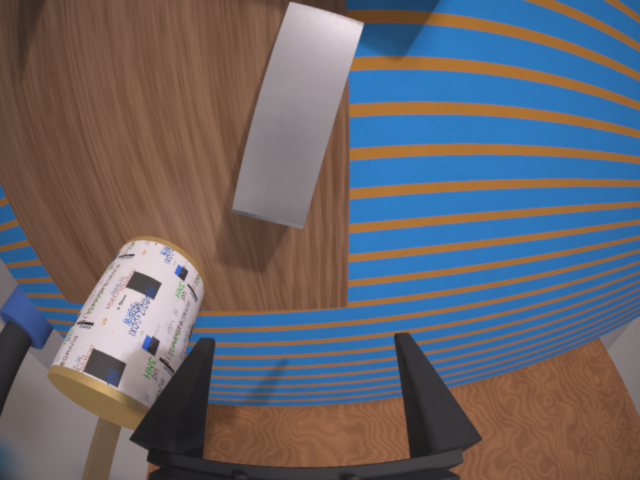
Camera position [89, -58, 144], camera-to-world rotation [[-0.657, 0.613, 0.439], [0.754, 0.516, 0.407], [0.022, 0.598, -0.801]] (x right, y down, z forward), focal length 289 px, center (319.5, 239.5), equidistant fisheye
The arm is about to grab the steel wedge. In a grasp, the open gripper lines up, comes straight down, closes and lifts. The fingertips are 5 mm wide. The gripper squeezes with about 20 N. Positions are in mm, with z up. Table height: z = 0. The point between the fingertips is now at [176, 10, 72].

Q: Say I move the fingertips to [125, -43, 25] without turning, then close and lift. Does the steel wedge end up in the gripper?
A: No.

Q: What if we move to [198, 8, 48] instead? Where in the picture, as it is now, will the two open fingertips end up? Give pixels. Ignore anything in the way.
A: [204, 318] and [352, 316]

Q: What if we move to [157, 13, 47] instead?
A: [247, 284] and [416, 277]
